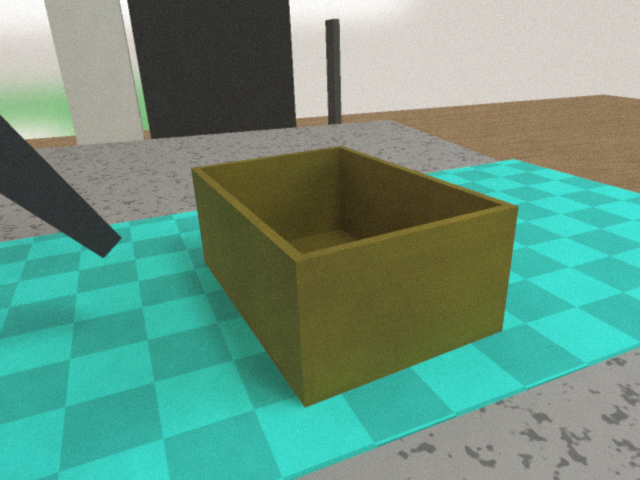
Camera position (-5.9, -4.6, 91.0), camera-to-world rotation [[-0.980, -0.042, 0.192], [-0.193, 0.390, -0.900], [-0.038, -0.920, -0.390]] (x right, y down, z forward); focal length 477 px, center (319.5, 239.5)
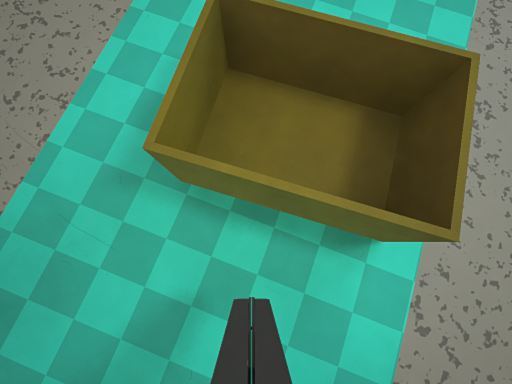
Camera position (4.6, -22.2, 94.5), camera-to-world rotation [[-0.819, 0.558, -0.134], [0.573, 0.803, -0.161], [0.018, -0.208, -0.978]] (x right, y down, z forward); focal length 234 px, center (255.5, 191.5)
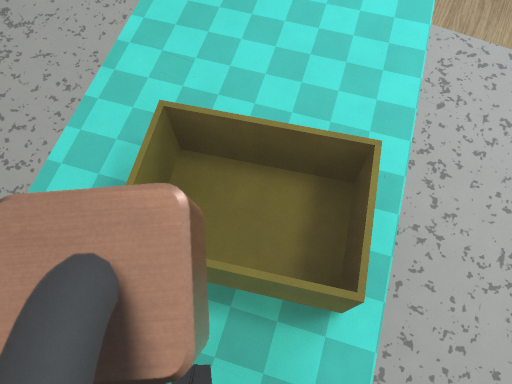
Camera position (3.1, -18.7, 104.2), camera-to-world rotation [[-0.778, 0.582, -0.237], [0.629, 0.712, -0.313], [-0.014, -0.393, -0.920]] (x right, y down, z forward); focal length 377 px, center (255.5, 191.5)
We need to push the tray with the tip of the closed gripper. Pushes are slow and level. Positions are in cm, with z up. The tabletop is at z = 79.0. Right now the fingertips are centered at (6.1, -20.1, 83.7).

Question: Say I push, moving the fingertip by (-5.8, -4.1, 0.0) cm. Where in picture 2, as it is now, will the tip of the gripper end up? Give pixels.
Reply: (301, 157)

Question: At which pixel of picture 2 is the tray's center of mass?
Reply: (304, 132)

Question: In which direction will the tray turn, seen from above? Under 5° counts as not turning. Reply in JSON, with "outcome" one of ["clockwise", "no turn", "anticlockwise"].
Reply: {"outcome": "no turn"}

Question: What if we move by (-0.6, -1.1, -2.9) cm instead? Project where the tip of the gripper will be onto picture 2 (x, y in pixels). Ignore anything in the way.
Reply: (249, 267)

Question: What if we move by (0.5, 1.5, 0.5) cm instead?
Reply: (264, 351)
